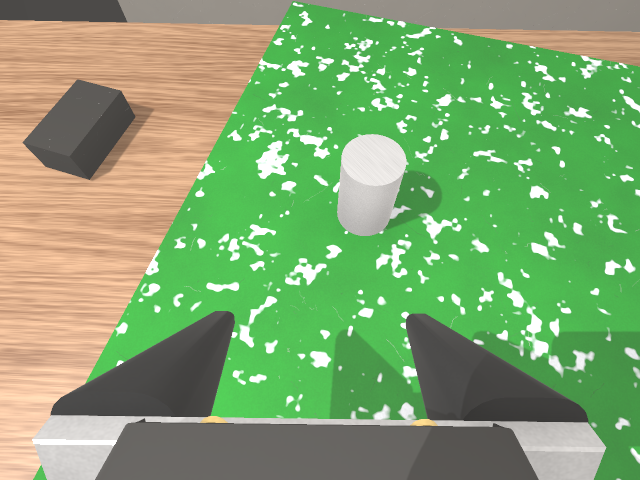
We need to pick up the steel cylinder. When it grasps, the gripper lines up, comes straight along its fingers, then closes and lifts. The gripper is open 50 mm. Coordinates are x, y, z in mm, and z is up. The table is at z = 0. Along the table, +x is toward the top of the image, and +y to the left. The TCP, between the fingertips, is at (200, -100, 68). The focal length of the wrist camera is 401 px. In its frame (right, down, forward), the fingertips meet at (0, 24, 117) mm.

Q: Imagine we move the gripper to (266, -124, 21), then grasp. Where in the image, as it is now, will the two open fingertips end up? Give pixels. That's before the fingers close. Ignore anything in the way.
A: (318, 210) and (424, 211)

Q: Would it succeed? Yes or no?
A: No
